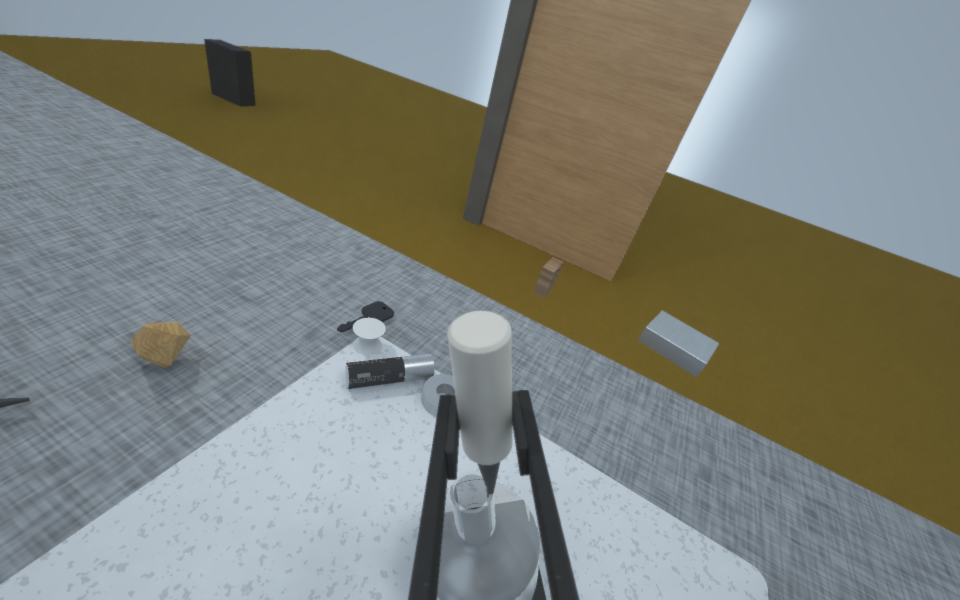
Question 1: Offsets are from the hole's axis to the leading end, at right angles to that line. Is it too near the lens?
Yes
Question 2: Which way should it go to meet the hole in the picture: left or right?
Left
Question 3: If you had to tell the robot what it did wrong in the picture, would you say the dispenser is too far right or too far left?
I'd say it's too far right.
